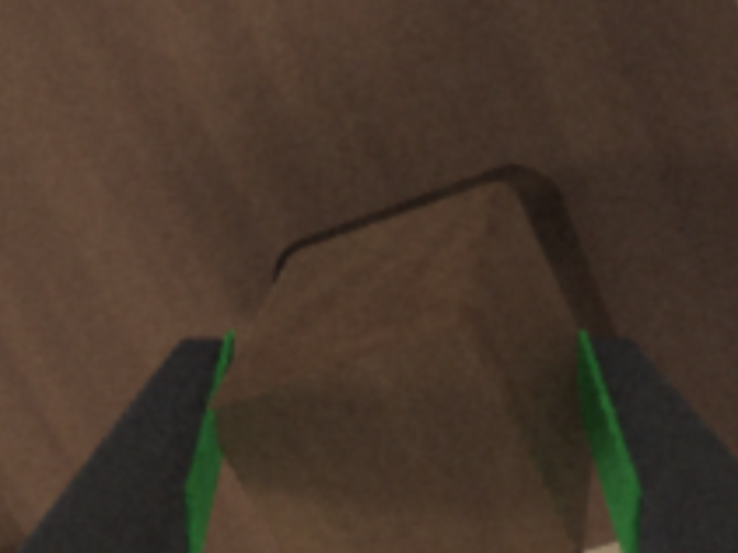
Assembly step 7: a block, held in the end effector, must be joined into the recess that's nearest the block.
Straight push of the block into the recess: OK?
No. Swing the block's back end 6° right and 4° to the near side, pivoting on its leading end. Shift the block 0.0044 m to the far side. Then guide it straight in.

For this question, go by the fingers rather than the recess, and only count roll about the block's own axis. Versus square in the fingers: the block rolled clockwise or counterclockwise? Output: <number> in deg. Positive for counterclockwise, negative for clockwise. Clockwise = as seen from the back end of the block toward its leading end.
26
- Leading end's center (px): [444, 320]
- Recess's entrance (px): [455, 333]
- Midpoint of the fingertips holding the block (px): [405, 363]
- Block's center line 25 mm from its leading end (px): [400, 463]
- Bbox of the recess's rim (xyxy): [257, 150, 648, 496]
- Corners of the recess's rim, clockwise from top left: [257, 254], [542, 150], [648, 411], [377, 496]
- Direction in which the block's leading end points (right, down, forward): [0.20, -0.43, 0.88]
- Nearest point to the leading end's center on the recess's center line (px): [452, 359]
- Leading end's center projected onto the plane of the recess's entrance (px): [447, 296]
